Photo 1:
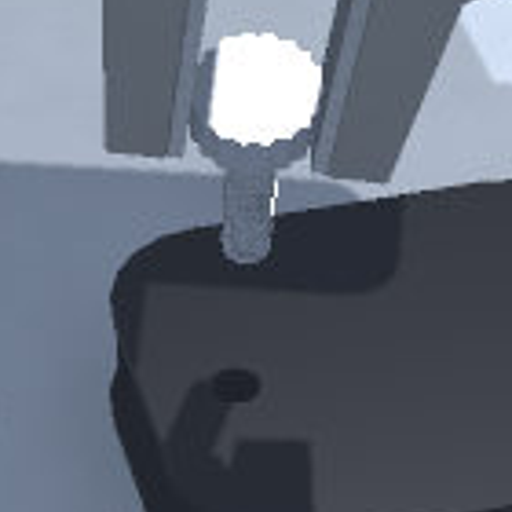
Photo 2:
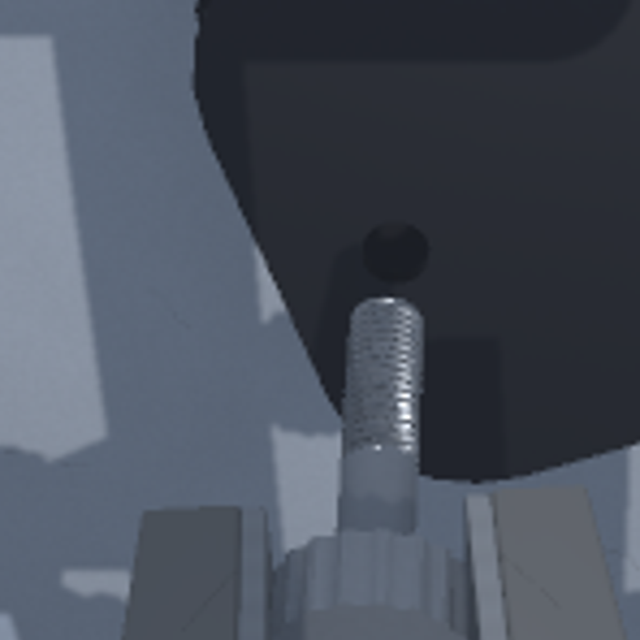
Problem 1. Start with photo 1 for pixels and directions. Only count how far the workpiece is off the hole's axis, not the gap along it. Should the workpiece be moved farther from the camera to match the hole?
No
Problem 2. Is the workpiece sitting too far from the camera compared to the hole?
Yes
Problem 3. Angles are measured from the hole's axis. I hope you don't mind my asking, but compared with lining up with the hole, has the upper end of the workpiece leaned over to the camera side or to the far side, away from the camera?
Camera side
